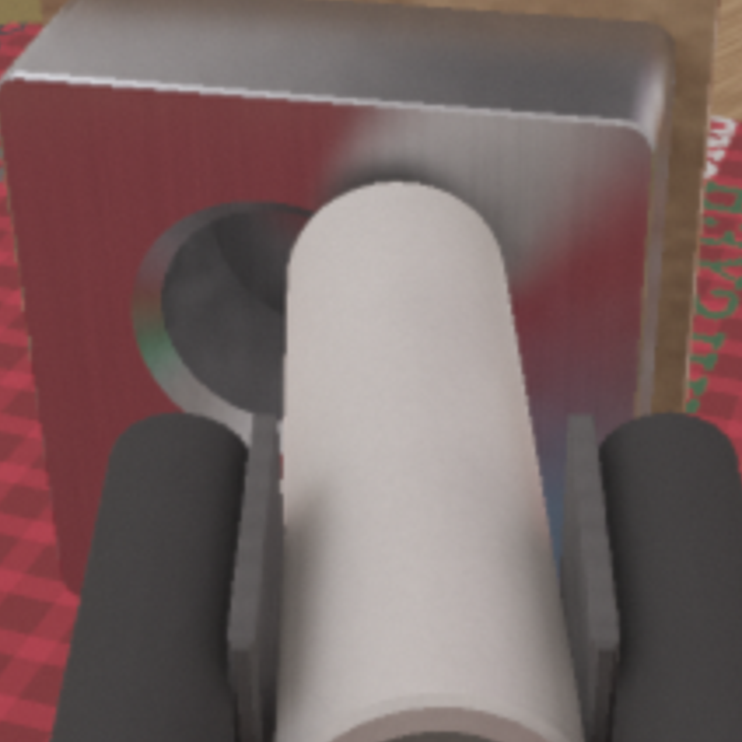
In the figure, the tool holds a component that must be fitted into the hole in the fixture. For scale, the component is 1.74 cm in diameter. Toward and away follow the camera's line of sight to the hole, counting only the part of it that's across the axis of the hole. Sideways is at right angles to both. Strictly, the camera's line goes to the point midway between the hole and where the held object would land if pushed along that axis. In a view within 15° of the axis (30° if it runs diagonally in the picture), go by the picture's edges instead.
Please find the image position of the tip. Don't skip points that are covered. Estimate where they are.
[396, 280]
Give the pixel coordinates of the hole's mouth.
[275, 332]
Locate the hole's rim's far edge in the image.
[237, 423]
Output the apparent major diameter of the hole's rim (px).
252 px
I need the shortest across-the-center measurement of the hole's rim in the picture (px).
203 px
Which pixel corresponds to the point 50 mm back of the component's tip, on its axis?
[425, 687]
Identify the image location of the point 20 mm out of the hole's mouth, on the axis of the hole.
[209, 471]
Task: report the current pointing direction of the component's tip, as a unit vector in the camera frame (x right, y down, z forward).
[-0.05, -0.52, 0.85]
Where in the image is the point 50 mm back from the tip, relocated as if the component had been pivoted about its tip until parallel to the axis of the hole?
[228, 704]
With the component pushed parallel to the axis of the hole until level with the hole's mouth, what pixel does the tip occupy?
[401, 266]
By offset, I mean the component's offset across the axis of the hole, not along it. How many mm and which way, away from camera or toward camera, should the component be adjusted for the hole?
11.1 mm away from the camera.
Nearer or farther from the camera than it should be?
nearer
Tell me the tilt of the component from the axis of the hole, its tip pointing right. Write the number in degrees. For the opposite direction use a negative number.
-12
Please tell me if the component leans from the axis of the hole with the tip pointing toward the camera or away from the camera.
away
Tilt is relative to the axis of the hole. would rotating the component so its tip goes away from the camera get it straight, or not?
no
